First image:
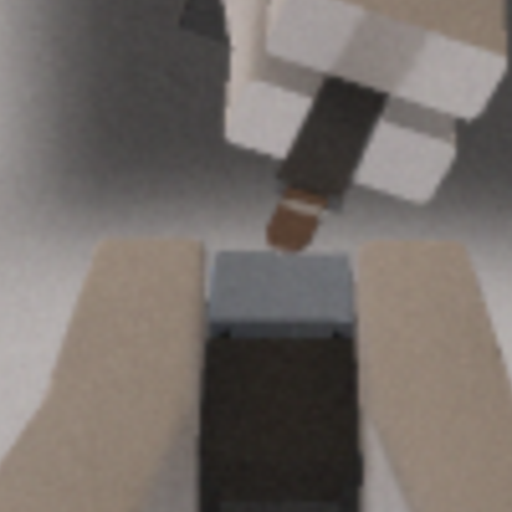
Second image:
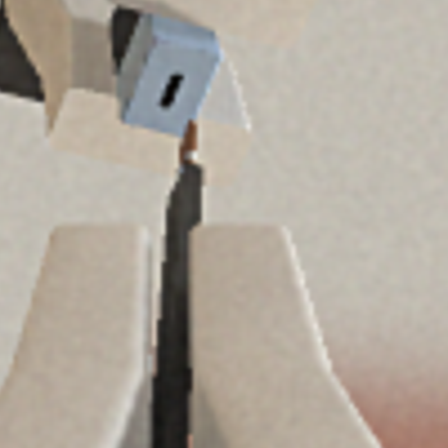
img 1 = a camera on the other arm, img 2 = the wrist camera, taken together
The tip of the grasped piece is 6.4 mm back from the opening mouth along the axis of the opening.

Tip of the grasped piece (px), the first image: (282,249)
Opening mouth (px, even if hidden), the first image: (281,287)
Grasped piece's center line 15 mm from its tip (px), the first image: (330,146)
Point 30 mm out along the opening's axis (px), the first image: (283,87)
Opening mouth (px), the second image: (171,90)
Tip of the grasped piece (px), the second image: (189,126)
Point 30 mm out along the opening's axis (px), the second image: (205,273)
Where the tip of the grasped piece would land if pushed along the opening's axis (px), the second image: (182,93)
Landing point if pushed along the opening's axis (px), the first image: (281,300)
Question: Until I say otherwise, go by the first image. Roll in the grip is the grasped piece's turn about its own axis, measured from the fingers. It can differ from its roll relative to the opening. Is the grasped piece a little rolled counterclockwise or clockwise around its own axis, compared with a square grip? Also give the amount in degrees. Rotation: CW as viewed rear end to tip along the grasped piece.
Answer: Hard to tell from this view: probably between 34° clockwise and 5° clockwise. A closer look or another angle would help.
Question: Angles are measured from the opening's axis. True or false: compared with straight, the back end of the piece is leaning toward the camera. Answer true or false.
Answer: true
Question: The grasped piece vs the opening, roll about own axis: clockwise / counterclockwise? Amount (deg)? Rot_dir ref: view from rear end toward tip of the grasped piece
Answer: Unclear from this view: somewhere between 0° and 29° counterclockwise. A closer look or another angle would help.
